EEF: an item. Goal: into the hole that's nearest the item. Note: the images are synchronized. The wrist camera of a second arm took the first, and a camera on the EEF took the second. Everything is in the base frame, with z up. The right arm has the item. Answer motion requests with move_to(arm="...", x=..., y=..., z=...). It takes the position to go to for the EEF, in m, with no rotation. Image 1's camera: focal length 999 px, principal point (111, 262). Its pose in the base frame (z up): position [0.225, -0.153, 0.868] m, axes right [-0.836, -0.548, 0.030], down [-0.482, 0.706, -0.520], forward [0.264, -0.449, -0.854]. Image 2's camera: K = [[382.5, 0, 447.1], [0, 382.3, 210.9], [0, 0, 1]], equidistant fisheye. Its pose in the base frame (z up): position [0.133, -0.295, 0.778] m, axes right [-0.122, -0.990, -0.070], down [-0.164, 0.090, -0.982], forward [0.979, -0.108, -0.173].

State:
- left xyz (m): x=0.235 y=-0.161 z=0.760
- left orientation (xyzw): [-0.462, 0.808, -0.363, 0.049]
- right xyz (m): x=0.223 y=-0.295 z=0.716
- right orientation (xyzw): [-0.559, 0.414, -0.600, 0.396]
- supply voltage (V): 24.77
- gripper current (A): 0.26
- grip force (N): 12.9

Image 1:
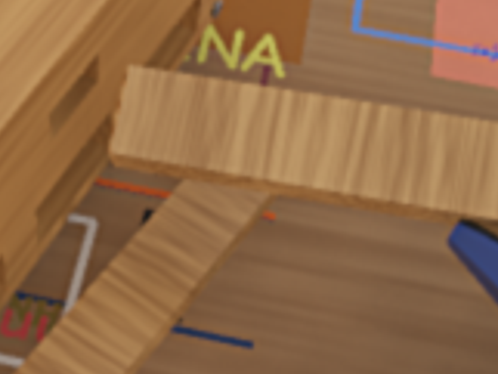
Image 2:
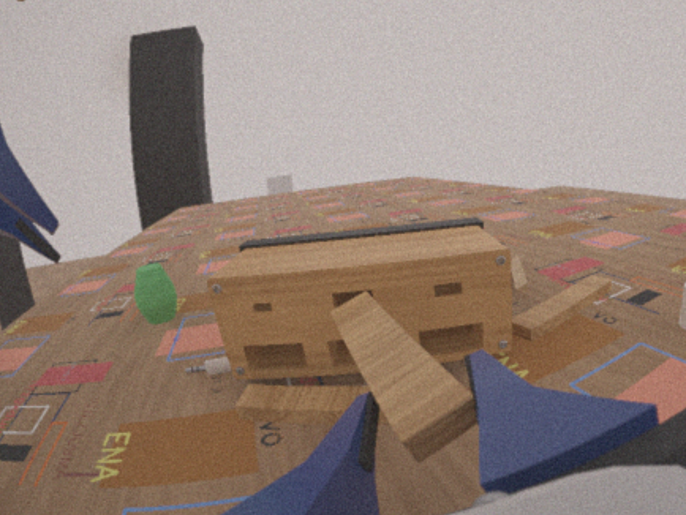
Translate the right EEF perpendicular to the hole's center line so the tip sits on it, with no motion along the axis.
move_to(arm="right", x=0.223, y=-0.295, z=0.716)
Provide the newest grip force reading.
12.9 N
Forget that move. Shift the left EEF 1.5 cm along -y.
move_to(arm="left", x=0.235, y=-0.176, z=0.760)
